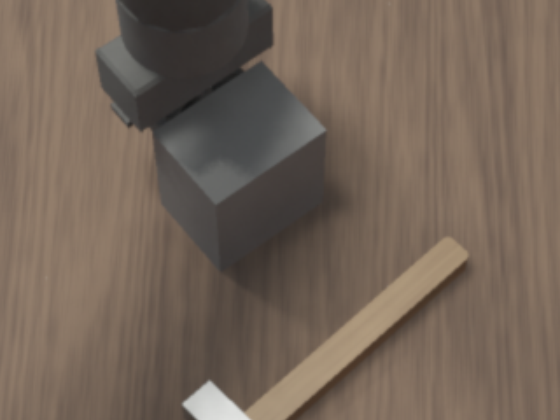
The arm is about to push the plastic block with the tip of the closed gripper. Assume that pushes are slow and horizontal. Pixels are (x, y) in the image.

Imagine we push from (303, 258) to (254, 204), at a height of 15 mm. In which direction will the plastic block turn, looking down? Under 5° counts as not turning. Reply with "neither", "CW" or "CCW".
neither
